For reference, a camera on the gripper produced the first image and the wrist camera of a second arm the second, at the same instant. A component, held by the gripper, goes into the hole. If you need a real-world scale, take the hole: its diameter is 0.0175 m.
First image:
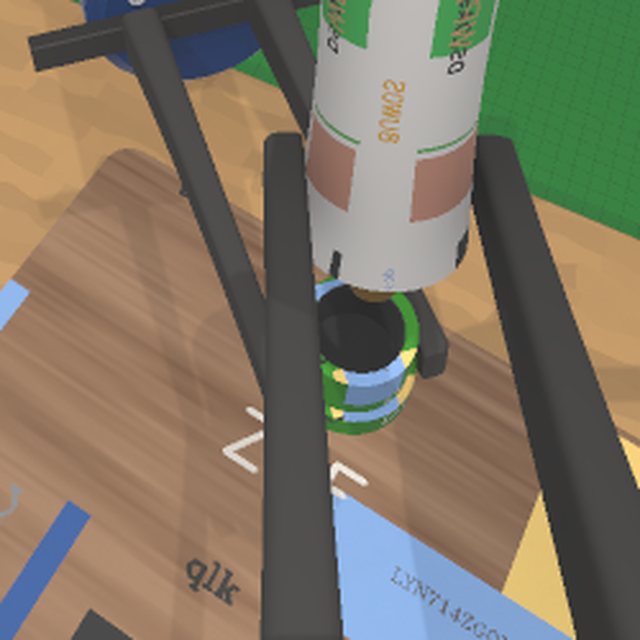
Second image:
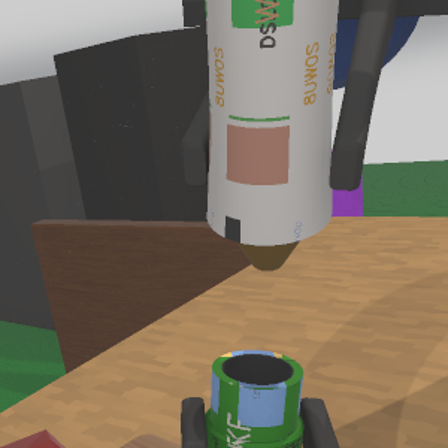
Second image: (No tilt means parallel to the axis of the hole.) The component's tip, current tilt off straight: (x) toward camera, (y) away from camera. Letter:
y
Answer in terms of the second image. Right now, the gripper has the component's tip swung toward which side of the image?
Right
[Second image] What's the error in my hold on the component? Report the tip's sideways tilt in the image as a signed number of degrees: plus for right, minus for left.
2.9°
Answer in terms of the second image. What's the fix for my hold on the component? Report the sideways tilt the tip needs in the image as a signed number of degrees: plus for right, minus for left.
-2.9°
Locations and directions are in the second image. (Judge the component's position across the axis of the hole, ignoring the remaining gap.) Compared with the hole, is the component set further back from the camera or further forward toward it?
Further back
